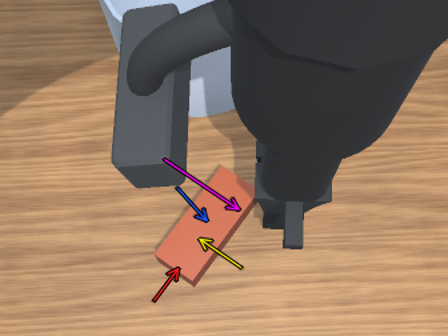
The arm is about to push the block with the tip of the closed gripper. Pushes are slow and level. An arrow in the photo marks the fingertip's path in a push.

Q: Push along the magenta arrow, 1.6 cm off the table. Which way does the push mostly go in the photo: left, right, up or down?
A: right

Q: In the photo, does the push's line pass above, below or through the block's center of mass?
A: Above it

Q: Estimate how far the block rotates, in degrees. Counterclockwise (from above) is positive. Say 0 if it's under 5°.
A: -46
